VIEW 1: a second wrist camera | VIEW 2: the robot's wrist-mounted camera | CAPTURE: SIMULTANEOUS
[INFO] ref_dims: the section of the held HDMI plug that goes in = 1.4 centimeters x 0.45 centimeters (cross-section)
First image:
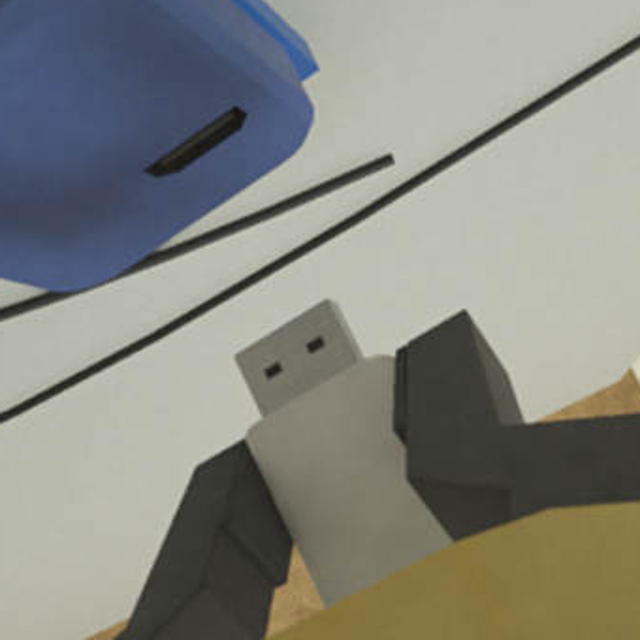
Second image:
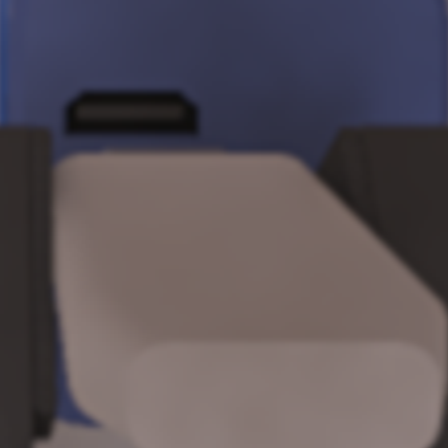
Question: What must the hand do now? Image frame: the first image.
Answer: It's lined up and straight, so guide it straight in.
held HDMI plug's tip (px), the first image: [287, 328]
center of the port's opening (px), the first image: [199, 145]
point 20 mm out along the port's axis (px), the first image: [265, 283]
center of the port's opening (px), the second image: [130, 112]
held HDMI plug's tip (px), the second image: [164, 174]
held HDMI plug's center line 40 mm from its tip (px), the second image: [260, 357]
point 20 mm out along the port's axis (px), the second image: [154, 156]
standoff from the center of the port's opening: 26 mm
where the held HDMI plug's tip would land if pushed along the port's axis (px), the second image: [131, 112]
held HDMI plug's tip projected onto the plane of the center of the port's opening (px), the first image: [198, 145]
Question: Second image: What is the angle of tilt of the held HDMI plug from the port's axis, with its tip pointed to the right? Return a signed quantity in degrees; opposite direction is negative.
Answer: 0
